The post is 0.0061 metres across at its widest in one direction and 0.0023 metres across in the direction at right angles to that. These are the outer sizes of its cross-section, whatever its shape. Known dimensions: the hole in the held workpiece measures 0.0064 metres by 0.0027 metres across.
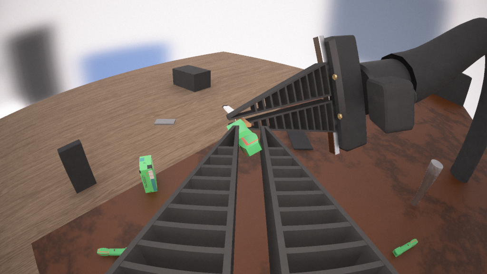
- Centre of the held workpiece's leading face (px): (235, 126)
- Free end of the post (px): (246, 125)
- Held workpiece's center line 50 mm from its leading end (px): (253, 148)
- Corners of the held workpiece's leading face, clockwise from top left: (226, 126), (240, 118), (244, 127), (230, 135)
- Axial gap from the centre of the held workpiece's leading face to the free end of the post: 0.2 mm
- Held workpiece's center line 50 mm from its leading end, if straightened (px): (253, 148)
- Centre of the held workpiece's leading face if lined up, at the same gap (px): (246, 125)
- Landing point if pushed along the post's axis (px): (235, 126)

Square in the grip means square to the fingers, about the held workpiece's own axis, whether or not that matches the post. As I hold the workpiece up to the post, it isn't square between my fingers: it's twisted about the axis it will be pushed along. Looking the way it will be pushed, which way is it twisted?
Counterclockwise

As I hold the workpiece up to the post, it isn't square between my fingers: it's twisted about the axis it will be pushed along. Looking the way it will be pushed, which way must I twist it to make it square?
Clockwise

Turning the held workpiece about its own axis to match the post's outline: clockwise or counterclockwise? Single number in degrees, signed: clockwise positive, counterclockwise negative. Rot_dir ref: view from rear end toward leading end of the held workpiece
26.6

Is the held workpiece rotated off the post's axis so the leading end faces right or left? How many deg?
0.0°

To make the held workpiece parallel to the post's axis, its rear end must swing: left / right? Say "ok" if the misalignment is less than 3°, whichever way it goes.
ok
